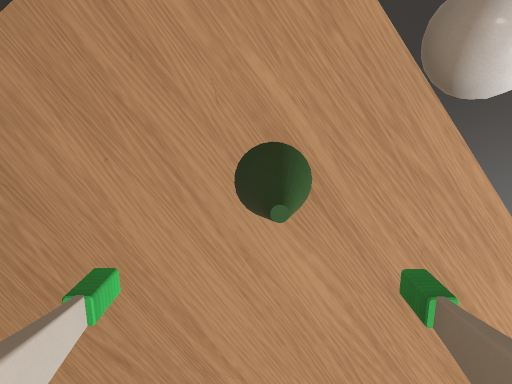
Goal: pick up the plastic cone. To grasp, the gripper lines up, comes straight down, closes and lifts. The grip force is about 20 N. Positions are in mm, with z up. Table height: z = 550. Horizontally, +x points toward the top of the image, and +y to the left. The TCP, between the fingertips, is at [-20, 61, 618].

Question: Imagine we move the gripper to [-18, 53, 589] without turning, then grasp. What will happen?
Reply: The fingers miss it, and close on air.

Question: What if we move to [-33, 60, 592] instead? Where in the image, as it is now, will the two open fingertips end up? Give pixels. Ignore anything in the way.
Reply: [148, 279] and [377, 279]

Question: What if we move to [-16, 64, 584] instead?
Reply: [141, 238] and [365, 238]

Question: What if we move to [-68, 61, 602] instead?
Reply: [143, 360] and [375, 362]

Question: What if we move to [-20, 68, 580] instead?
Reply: [138, 243] and [355, 244]

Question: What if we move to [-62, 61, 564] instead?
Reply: [164, 304] and [354, 304]

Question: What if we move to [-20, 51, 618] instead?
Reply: [147, 281] and [428, 282]

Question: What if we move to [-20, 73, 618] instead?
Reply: [90, 280] and [369, 281]
